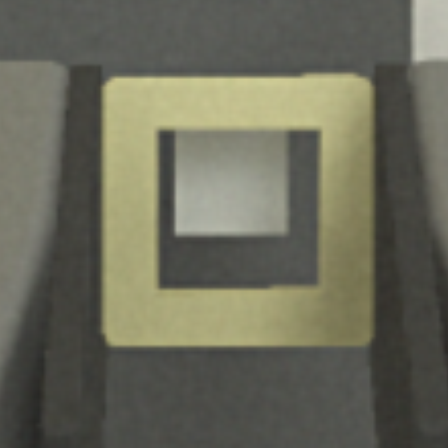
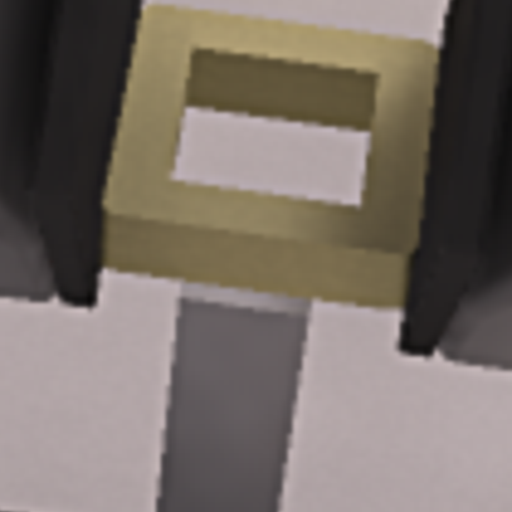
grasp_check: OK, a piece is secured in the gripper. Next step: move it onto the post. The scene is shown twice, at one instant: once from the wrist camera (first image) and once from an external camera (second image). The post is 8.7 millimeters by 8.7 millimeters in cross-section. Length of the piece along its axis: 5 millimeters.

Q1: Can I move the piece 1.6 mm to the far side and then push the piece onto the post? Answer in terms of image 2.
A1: Yes. It's already straight, so go ahead.
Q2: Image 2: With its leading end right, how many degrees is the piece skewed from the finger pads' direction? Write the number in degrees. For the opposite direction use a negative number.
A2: 0
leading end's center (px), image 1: (237, 206)
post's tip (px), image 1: (231, 178)
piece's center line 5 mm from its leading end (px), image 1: (238, 211)
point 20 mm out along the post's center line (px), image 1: (233, 195)
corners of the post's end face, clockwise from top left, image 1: (175, 123), (286, 123), (286, 234), (175, 234)
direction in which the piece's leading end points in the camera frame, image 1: [0.00, 0.00, 1.00]
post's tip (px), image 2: (251, 259)
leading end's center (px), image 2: (267, 184)
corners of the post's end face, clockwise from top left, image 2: (195, 204), (322, 222), (309, 316), (178, 297)
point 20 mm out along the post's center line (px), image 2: (281, 38)
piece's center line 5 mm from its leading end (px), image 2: (274, 129)
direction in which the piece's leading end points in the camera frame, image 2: [-0.05, 0.64, 0.76]
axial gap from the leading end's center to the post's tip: 8.8 mm
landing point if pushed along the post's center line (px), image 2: (254, 277)
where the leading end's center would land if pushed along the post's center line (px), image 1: (236, 199)
